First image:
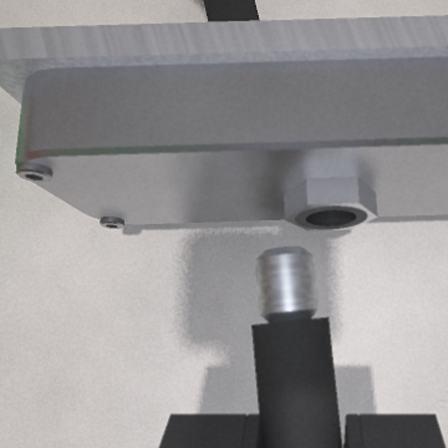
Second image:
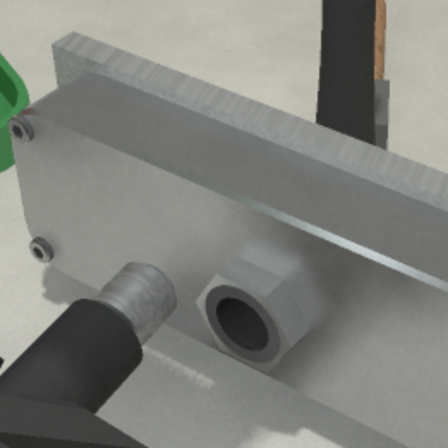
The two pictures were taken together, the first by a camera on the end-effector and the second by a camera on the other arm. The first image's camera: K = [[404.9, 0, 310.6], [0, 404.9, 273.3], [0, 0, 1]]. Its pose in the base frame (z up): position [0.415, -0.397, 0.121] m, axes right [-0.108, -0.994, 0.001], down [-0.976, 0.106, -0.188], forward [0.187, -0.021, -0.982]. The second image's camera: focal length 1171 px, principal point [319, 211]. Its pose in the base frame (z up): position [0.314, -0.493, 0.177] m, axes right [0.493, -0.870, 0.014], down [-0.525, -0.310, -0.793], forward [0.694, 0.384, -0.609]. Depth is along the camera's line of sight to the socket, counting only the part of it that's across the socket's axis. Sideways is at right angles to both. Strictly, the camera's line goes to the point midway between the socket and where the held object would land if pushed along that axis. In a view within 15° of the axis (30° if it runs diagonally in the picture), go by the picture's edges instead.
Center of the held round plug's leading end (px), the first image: [283, 250]
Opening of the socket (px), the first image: [331, 218]
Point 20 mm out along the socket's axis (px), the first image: [334, 303]
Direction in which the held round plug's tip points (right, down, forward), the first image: [-0.10, -0.99, 0.11]
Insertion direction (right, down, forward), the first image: [-0.03, -0.98, 0.19]
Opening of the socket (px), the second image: [242, 324]
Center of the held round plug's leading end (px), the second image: [155, 282]
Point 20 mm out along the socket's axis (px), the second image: [172, 390]
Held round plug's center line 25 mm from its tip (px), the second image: [63, 378]
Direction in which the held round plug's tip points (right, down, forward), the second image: [0.50, -0.58, 0.65]
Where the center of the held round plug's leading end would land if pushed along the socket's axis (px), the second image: [193, 250]
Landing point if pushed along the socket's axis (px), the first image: [282, 200]

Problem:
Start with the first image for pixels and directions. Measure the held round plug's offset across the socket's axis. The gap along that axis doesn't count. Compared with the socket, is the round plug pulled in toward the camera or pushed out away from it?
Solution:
Pulled in

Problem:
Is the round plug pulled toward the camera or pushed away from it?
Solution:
pulled

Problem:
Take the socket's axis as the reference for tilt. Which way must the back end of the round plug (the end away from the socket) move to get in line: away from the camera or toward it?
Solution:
Toward it

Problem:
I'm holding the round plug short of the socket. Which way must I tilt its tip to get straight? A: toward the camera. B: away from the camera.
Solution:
B

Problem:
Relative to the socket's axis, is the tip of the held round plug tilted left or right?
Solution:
Left
